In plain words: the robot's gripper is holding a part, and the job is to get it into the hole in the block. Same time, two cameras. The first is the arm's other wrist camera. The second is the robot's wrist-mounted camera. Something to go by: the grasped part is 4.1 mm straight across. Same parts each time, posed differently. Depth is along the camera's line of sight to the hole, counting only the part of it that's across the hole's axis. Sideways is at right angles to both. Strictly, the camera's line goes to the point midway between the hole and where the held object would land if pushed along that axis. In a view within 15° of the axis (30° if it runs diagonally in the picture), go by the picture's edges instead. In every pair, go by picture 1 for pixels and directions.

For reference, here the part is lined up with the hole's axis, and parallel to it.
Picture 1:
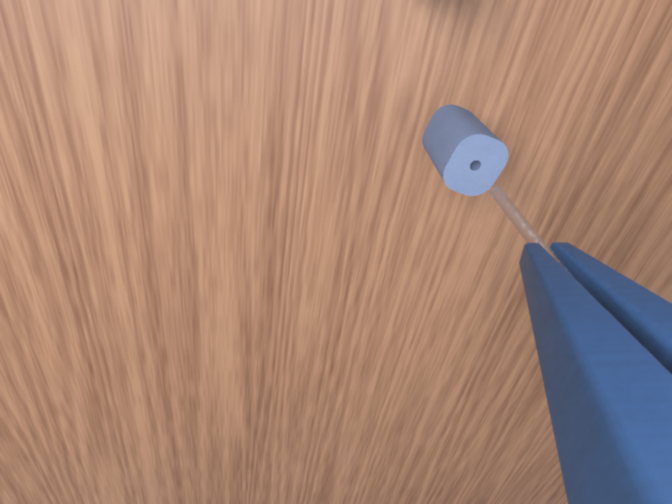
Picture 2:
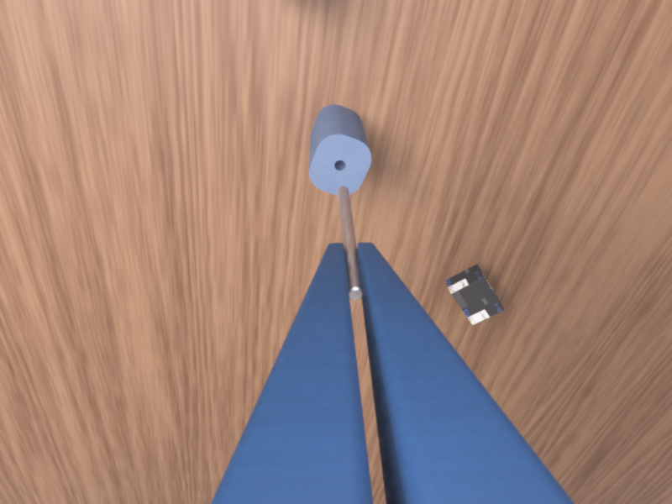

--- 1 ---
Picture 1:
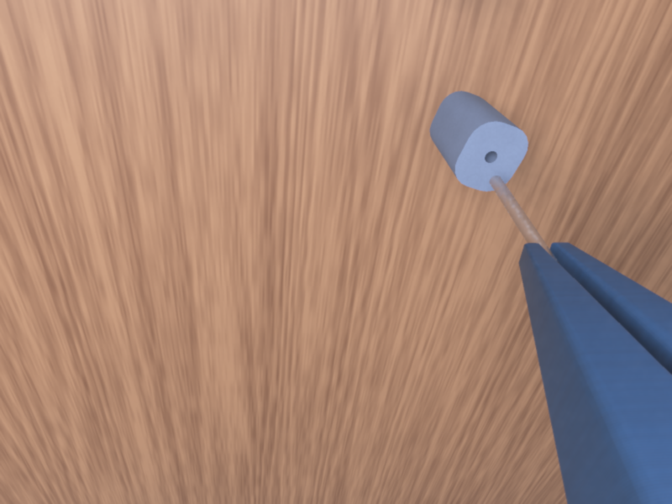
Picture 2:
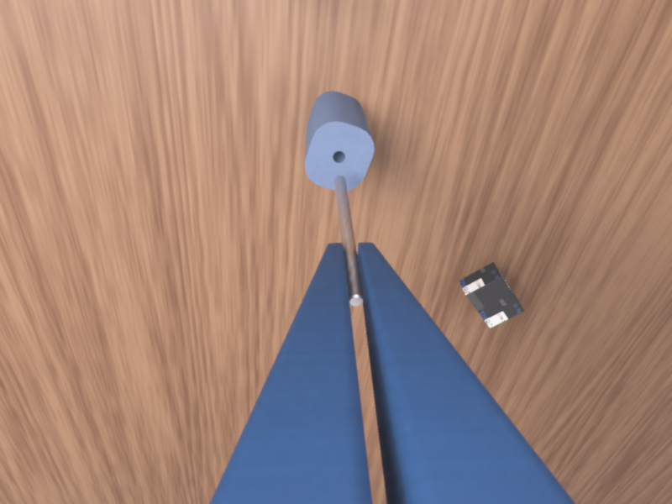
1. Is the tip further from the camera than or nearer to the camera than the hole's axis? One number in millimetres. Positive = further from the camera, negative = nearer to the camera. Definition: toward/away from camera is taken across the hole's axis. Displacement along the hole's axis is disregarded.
3.8
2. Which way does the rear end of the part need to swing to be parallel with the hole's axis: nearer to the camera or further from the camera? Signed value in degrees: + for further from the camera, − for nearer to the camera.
-6
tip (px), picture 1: (494,179)
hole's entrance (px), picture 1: (491,157)
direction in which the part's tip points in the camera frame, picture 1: [-0.06, -0.65, 0.75]
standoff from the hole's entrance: 7.4 mm

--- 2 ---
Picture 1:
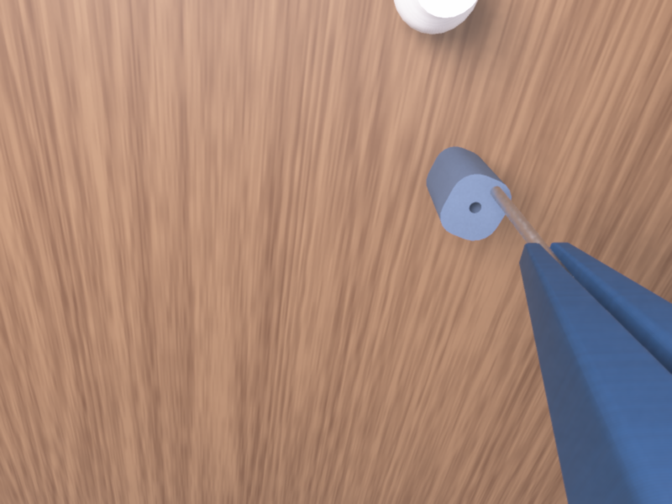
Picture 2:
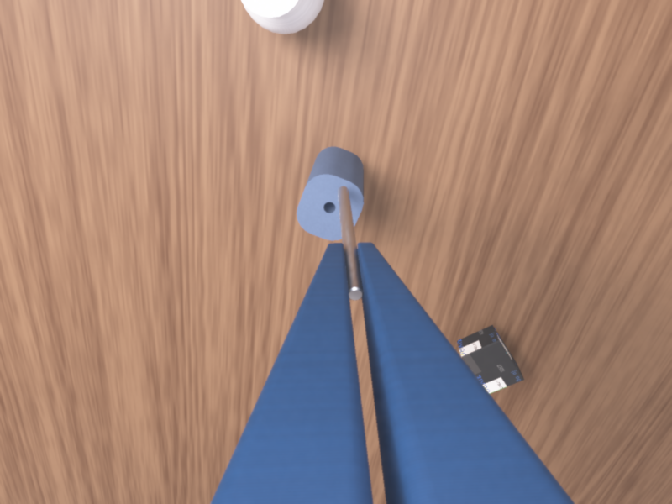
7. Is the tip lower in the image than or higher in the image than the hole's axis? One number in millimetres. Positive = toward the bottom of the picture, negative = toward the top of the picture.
-7.9
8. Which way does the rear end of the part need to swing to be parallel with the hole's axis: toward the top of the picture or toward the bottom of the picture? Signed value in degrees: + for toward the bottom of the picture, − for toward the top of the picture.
-7
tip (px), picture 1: (495,190)
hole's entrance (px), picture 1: (475,207)
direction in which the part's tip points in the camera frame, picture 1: [-0.04, -0.56, 0.83]
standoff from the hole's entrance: 3.3 mm

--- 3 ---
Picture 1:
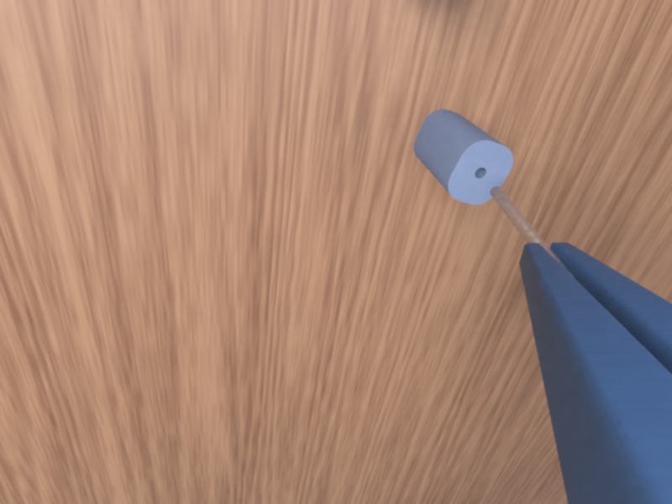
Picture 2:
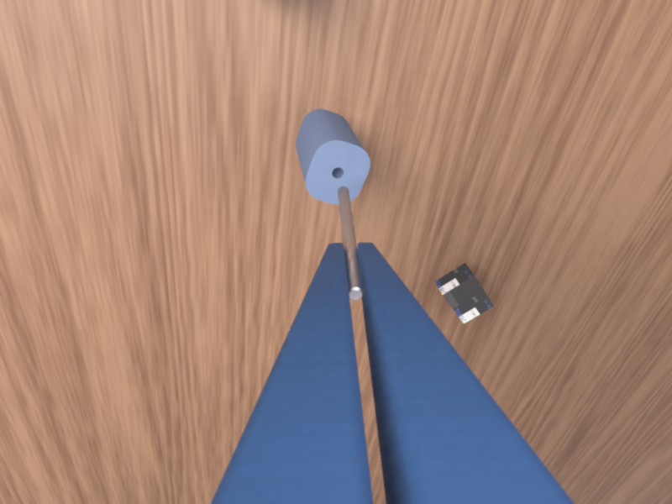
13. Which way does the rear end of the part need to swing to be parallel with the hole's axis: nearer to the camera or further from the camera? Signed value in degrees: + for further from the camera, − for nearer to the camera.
6
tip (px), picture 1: (495,190)
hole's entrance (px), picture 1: (480,172)
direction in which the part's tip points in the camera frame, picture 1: [-0.04, -0.56, 0.83]
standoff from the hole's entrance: 13.1 mm

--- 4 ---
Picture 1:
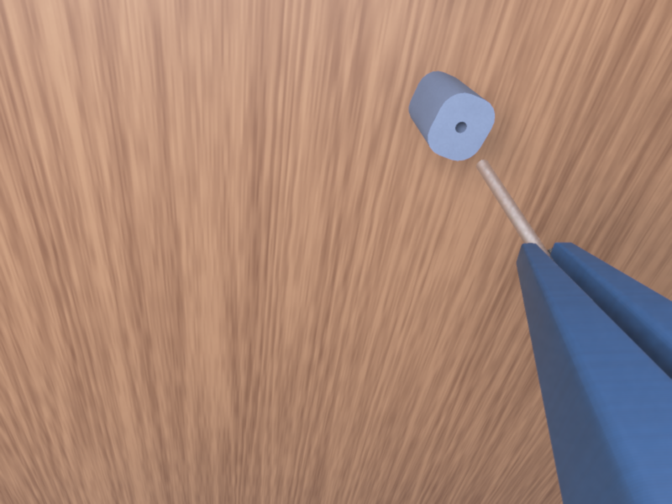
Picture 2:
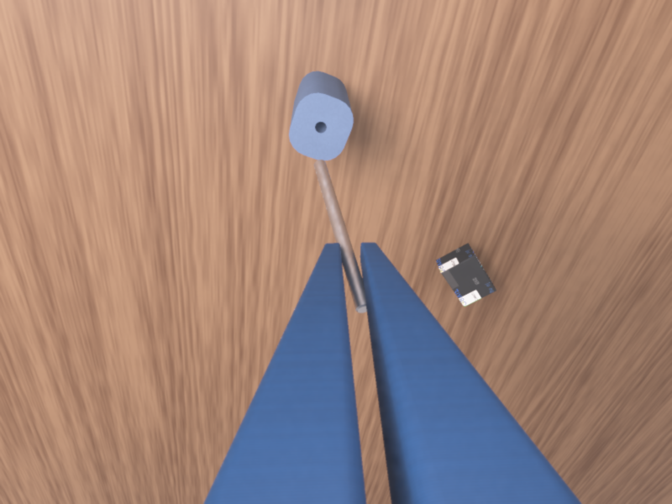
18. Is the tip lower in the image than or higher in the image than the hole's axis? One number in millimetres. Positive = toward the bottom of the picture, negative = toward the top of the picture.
3.4
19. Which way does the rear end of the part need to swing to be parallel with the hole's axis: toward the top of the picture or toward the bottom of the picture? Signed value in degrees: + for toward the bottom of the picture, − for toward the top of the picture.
-19
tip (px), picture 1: (481,163)
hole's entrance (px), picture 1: (461,127)
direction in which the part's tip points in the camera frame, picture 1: [-0.22, -0.77, 0.59]
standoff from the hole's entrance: 28.4 mm
